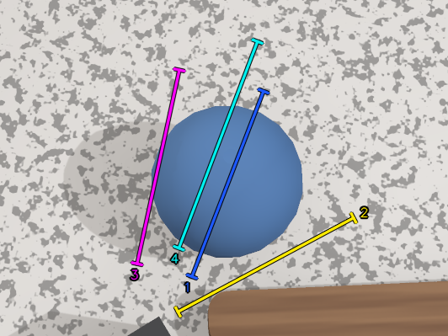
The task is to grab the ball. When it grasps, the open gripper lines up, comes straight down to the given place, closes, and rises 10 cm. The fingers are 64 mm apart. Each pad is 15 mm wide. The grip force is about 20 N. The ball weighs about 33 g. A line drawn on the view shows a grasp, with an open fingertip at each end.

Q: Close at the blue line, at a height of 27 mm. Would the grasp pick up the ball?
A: Yes
